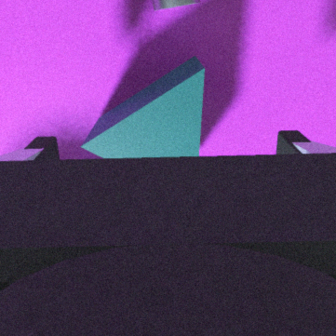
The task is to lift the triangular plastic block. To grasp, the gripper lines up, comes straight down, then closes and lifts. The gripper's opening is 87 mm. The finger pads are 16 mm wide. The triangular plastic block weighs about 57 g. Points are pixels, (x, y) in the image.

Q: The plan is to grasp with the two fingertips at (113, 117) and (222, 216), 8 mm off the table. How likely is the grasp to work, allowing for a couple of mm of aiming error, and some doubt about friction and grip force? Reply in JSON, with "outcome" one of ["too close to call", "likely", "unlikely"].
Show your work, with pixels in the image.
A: Way in: a finger hits the triangular plastic block at (89, 151).
Answer: {"outcome": "unlikely"}
